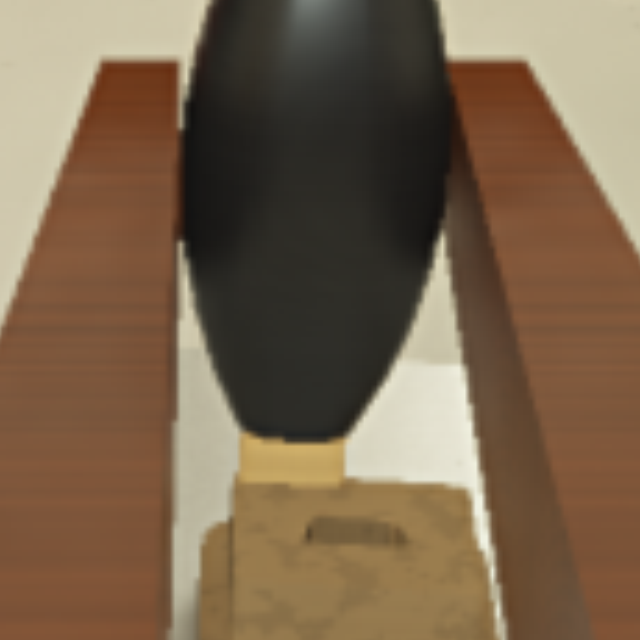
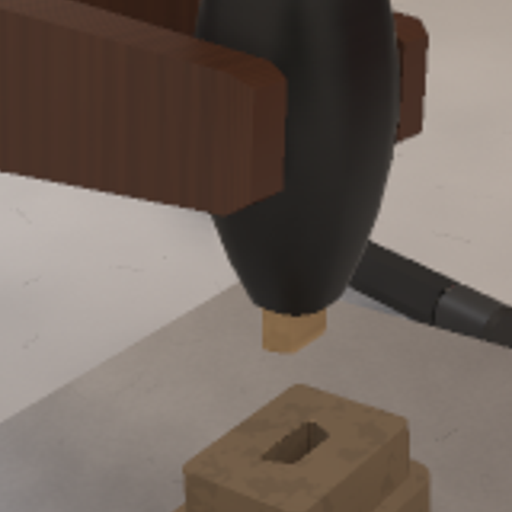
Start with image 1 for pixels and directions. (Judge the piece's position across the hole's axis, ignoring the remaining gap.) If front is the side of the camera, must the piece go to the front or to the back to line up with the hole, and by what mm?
To the back, 4.5 mm.

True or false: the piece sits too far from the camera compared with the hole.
False

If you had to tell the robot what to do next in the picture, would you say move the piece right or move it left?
I'd say move it right.

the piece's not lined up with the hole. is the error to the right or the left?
to the left

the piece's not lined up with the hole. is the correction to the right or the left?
to the right

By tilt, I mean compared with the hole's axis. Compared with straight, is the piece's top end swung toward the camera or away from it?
The top end is swung away from the camera.
